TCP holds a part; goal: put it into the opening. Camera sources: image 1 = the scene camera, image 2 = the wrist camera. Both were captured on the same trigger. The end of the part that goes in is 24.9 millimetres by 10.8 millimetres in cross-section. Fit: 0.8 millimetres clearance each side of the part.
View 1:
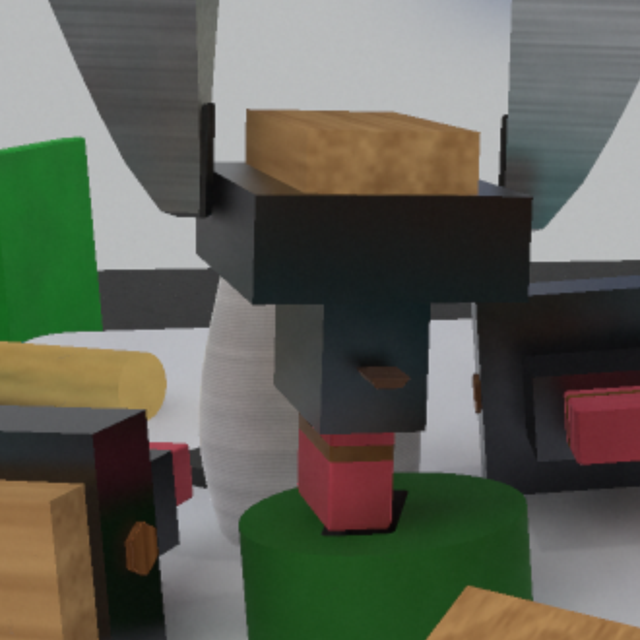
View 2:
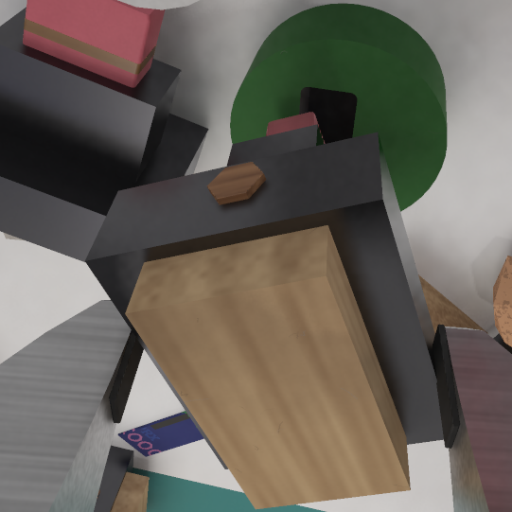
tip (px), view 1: [342, 509]
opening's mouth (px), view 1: [366, 512]
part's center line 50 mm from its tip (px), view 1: [351, 216]
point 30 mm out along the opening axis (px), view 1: [353, 340]
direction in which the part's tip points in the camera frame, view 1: [-0.03, 0.99, 0.12]
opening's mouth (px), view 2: [324, 140]
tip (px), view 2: [307, 159]
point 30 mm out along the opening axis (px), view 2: [303, 225]
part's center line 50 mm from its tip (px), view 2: [292, 327]
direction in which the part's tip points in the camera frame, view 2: [0.03, -0.57, 0.82]
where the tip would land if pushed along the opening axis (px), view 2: [308, 154]
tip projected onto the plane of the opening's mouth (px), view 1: [343, 520]
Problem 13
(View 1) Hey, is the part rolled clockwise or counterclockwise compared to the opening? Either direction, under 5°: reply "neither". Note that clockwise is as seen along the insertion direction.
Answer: counterclockwise
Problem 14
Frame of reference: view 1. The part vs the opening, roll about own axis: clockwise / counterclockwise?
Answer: counterclockwise
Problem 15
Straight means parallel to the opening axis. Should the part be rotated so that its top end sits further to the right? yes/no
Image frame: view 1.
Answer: no
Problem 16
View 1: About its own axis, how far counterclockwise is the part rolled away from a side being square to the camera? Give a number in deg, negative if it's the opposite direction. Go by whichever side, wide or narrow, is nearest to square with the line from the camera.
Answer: 14
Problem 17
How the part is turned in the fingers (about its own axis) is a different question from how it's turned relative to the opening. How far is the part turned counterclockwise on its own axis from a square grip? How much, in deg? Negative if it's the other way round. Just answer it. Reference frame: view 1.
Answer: 21
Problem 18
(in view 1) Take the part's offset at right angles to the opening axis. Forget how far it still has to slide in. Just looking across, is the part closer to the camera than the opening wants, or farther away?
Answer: closer
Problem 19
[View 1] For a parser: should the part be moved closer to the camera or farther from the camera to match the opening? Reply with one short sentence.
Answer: It should be moved farther from the camera.
